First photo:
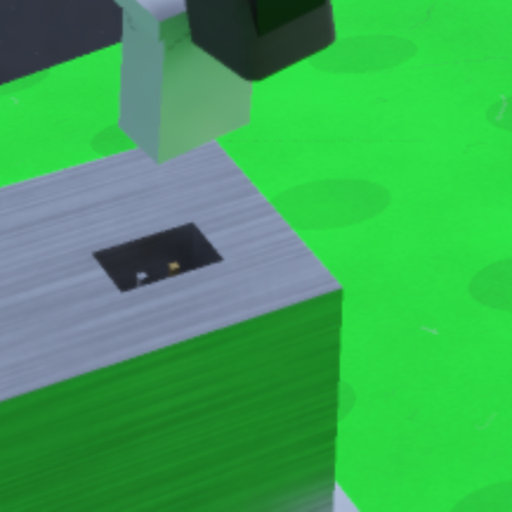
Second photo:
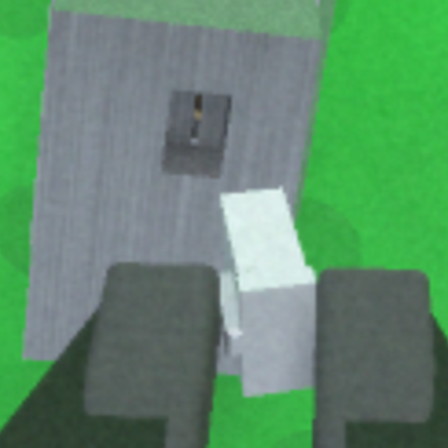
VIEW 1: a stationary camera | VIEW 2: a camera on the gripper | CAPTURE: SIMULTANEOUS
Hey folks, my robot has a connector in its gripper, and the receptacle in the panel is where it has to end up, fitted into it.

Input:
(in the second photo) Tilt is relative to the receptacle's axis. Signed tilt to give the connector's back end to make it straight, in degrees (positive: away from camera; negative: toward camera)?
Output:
-2°
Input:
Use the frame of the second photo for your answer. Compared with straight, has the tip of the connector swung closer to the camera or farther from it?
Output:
closer
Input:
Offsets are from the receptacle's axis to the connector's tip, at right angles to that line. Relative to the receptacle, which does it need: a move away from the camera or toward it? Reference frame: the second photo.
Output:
toward
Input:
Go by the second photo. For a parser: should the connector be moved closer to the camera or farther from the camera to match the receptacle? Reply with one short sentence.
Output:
It should be moved closer to the camera.
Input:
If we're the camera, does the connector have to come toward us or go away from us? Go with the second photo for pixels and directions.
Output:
toward us
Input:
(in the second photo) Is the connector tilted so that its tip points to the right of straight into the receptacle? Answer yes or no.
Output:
no
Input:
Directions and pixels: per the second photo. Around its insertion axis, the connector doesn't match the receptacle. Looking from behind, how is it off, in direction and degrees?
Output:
Counter-clockwise by 9°
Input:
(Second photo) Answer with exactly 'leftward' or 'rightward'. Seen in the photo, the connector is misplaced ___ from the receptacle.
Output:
rightward
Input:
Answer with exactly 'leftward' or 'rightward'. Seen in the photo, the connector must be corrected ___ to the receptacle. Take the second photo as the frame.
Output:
leftward
